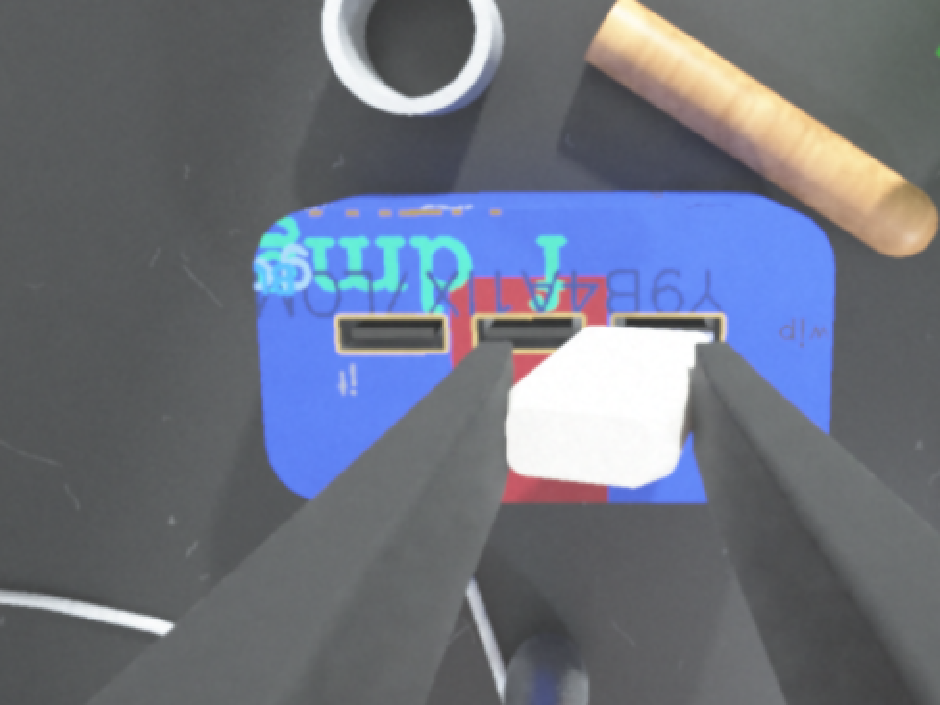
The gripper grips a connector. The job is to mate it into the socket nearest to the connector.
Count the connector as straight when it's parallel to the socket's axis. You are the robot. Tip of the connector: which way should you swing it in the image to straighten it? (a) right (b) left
b

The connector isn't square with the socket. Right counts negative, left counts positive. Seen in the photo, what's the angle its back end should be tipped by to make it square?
-15.3°

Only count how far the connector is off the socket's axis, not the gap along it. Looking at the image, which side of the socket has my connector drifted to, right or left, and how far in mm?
Left, 2.5 mm

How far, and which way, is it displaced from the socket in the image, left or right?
2.5 mm left

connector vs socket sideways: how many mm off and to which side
2.5 mm, left
